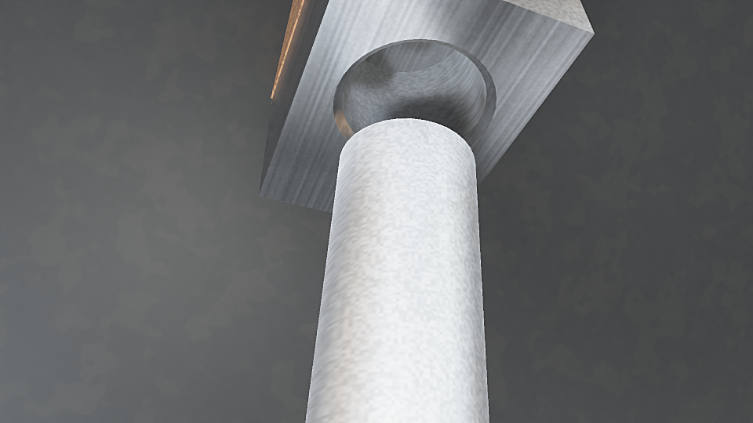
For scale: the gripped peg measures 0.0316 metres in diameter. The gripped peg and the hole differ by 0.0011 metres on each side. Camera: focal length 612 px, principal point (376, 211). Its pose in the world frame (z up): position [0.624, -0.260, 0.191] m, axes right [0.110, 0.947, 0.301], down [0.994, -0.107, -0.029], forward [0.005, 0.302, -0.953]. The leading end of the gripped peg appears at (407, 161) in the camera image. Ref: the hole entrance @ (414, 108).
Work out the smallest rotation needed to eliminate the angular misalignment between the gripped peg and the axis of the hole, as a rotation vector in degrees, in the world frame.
[-3, -3, 3]

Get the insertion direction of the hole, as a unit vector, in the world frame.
[-0.76, 0.26, -0.60]

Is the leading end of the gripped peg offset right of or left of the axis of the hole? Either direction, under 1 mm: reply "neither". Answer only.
left

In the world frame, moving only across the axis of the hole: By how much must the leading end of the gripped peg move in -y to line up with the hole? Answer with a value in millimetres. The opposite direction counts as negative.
-0.2

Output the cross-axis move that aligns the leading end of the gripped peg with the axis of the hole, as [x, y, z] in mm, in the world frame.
[-5.8, 0.2, 7.4]

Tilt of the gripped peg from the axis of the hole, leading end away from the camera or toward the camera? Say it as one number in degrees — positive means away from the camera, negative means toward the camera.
-2.1

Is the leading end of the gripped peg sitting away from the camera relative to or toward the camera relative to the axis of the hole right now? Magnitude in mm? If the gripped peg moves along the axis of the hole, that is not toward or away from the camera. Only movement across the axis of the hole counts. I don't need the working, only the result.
away, 9.0 mm

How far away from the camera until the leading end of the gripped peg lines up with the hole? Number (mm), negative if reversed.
-9.0
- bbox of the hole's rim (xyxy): [341, 47, 487, 160]
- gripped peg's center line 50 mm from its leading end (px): (399, 361)
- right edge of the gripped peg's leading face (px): (466, 160)
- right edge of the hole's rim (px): (487, 102)
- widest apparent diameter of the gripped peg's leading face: 117 px
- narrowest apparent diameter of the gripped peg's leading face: 79 px
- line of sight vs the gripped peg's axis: 47.6°
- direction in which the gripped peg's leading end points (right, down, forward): [0.06, -0.79, 0.61]
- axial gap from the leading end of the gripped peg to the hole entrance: 8.0 mm
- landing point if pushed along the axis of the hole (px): (405, 138)
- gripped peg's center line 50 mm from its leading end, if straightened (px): (421, 356)
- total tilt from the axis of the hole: 5.1°
